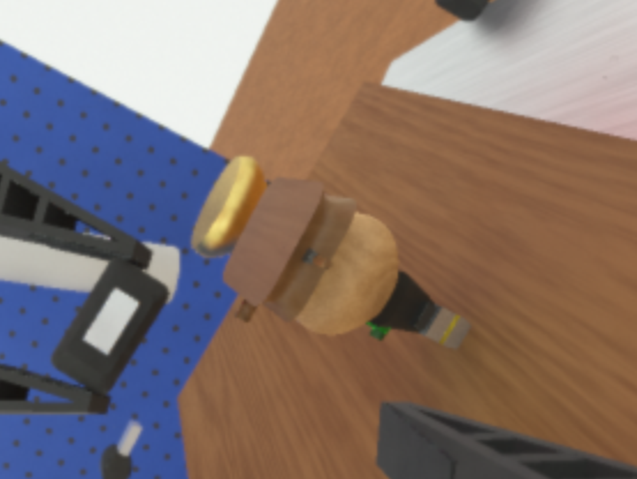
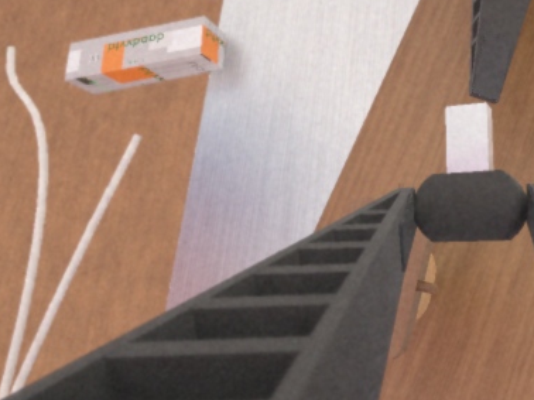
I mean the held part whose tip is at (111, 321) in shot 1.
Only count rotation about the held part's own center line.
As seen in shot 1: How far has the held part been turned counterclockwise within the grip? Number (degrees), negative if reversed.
-16
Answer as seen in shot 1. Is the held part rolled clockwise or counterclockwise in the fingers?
clockwise
